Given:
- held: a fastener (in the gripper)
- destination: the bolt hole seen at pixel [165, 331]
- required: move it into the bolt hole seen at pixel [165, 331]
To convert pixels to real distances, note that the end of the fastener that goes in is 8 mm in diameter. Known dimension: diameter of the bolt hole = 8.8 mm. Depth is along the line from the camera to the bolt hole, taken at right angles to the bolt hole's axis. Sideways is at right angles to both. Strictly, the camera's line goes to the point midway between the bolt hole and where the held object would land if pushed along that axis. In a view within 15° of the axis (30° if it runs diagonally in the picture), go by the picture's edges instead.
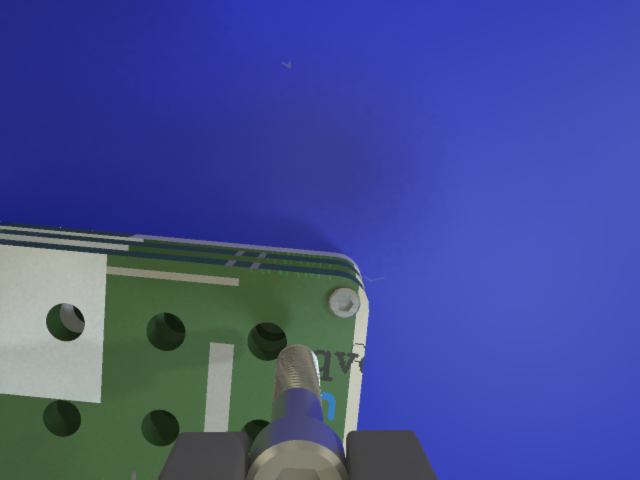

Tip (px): (297, 363)
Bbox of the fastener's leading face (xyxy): [277, 343, 317, 382]
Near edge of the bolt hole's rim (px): (174, 315)
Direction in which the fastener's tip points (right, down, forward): [-0.02, -0.13, 0.99]
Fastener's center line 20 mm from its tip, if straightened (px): (290, 406)
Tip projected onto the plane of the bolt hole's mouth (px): (301, 335)
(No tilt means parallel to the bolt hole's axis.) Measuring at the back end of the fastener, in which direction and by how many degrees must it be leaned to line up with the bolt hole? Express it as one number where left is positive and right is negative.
+3°
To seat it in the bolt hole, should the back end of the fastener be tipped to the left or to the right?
left
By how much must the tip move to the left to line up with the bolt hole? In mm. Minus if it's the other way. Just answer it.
26.6
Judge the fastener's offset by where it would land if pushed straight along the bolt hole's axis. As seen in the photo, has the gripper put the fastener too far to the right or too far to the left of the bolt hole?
It has put it too far to the right.
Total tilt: 3 degrees
